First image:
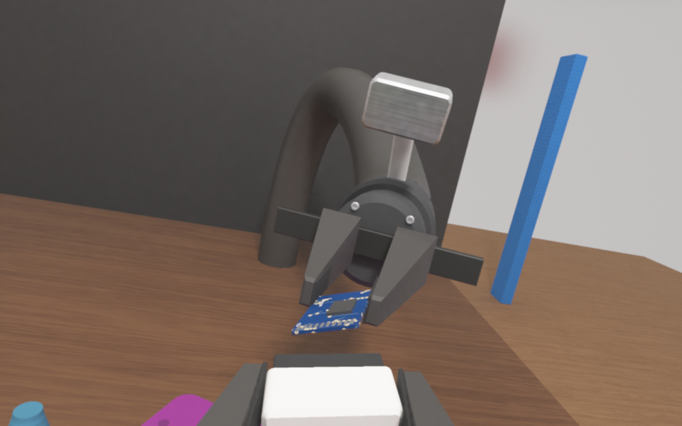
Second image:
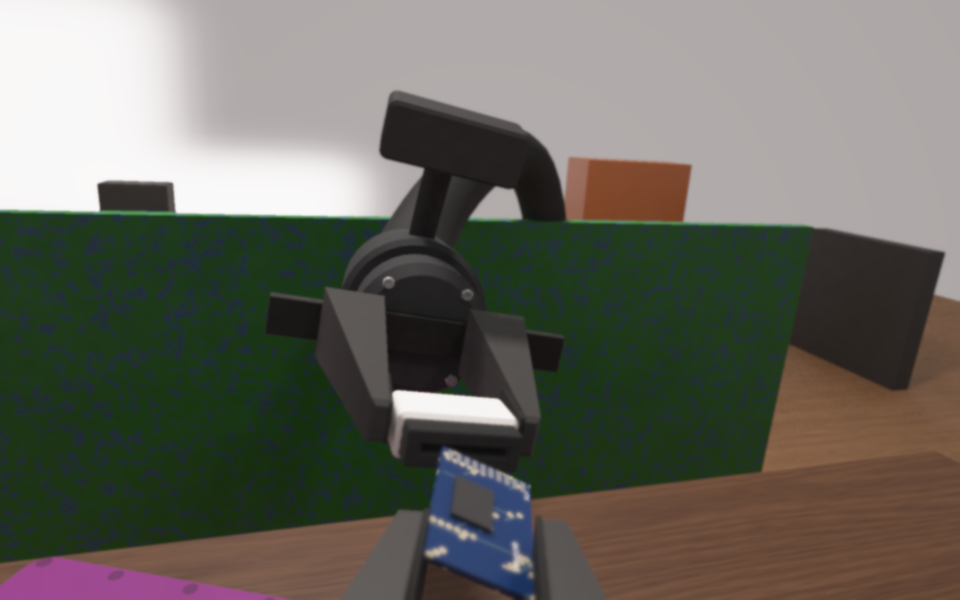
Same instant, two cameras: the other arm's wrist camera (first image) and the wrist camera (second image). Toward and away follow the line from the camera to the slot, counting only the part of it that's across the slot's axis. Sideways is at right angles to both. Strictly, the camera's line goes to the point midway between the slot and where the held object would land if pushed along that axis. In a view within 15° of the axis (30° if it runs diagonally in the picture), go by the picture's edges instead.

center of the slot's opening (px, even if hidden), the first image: x=327, y=367
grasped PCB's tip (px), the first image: x=324, y=329
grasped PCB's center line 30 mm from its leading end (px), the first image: x=342, y=298
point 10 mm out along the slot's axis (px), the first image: x=325, y=346
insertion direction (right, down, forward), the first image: [0.08, 0.32, -0.94]
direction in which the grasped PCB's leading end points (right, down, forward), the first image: [-0.20, 0.15, -0.97]
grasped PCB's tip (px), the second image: x=485, y=468
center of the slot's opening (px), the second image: x=465, y=451
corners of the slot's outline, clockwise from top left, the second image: x=422, y=445, x=507, y=450, x=505, y=458, x=420, y=453
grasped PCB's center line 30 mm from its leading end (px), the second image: x=480, y=563
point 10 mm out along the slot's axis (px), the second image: x=475, y=470
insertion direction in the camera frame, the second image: [-0.27, -0.22, 0.94]
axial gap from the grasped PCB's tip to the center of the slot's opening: 14.7 mm
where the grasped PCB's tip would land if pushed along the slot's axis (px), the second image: x=468, y=440
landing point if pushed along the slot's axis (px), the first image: x=326, y=358

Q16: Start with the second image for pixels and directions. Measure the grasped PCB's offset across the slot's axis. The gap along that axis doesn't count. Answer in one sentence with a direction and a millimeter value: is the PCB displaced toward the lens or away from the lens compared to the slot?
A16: It is displaced 2.1 mm toward the lens.

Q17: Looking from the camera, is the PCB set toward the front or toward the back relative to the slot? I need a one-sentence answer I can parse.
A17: It is set toward the front.

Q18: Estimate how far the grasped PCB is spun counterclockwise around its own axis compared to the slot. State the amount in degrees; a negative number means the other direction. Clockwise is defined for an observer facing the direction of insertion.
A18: -14

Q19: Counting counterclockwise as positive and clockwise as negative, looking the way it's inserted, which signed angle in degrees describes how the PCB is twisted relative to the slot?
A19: -14°

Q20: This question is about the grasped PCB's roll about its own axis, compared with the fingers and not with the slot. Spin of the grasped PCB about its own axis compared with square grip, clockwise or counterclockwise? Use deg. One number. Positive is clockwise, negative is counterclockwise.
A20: 24

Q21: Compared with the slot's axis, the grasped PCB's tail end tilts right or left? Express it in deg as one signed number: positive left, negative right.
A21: 19

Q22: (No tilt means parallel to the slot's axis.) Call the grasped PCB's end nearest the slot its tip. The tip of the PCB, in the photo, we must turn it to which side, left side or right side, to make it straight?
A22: left

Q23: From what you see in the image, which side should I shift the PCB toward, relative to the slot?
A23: The left

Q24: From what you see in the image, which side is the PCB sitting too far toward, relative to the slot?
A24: The right

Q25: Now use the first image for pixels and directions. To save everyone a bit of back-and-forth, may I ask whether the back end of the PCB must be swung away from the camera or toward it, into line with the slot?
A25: Toward

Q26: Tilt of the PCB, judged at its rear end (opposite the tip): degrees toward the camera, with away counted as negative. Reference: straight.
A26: -11°
